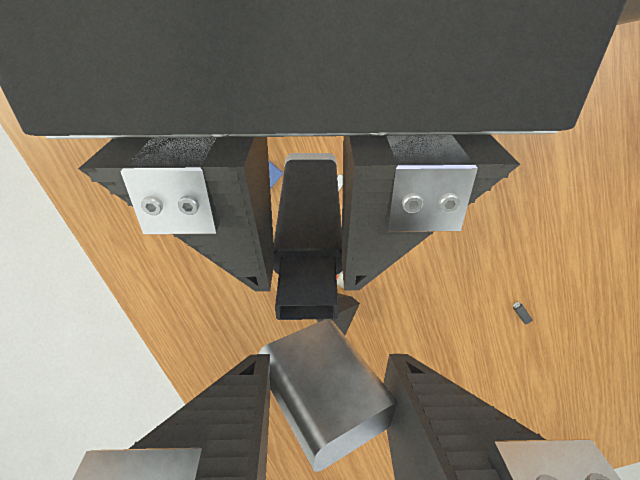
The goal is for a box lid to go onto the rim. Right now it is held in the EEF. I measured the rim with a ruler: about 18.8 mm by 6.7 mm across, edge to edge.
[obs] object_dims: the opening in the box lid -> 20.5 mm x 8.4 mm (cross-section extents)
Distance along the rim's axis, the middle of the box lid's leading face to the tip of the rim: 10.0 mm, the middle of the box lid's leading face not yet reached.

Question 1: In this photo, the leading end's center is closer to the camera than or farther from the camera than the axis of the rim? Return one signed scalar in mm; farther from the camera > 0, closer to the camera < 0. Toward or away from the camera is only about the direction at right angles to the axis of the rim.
+1.9
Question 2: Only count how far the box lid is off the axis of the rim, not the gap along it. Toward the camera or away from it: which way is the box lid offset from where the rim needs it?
Away
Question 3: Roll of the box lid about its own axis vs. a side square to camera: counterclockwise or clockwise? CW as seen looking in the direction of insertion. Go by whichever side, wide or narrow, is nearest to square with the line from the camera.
clockwise
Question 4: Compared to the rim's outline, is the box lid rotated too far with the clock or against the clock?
with
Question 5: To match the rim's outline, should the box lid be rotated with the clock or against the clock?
against
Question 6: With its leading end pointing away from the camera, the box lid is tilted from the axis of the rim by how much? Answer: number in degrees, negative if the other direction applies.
+3.3
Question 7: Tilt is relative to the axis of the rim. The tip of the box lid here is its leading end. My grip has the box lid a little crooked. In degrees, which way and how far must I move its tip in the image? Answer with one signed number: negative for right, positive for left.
-30.6°
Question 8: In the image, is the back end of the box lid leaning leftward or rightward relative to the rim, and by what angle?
Rightward, 30.6°
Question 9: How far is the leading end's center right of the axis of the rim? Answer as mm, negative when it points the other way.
-2.5
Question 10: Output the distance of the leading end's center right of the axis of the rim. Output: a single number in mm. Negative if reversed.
-2.5
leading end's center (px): [297, 344]
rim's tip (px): [306, 312]
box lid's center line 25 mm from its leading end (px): [347, 419]
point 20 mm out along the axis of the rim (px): [305, 372]
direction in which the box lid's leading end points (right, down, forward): [-0.52, -0.52, 0.68]
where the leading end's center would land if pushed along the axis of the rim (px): [298, 316]
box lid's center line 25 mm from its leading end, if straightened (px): [292, 435]
